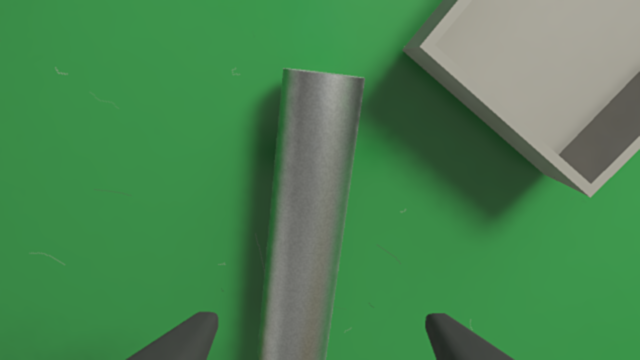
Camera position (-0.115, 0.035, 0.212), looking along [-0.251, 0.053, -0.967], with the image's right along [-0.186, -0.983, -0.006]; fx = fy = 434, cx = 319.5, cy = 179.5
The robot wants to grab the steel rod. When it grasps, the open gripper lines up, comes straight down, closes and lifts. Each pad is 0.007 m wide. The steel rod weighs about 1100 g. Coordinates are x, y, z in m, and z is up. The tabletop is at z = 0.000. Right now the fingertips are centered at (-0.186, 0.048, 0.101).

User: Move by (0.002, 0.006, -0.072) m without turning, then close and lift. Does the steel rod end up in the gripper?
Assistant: No.

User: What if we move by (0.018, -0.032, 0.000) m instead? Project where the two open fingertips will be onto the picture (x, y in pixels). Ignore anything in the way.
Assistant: (314, 245) and (532, 246)

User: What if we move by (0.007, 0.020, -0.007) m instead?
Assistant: (153, 299) and (350, 300)

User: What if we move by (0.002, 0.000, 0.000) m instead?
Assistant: (216, 313) and (424, 314)

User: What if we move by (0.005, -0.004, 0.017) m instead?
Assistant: (214, 340) and (456, 341)

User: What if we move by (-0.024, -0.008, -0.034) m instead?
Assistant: (274, 321) and (432, 322)

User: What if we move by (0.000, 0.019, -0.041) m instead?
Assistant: (194, 268) and (350, 268)
